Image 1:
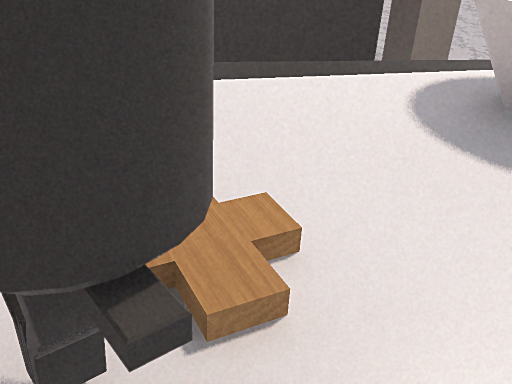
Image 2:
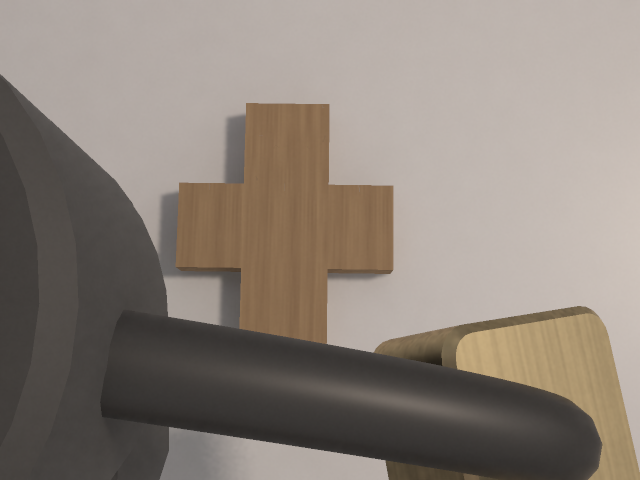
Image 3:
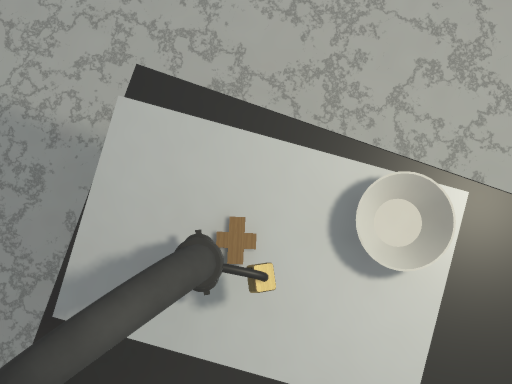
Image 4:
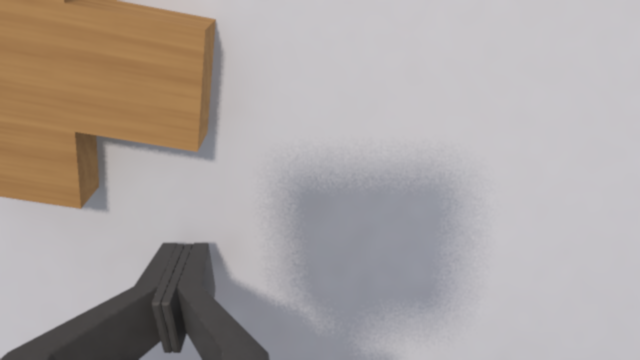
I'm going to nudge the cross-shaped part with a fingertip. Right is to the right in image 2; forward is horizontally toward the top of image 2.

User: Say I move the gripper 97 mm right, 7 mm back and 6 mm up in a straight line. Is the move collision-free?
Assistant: No
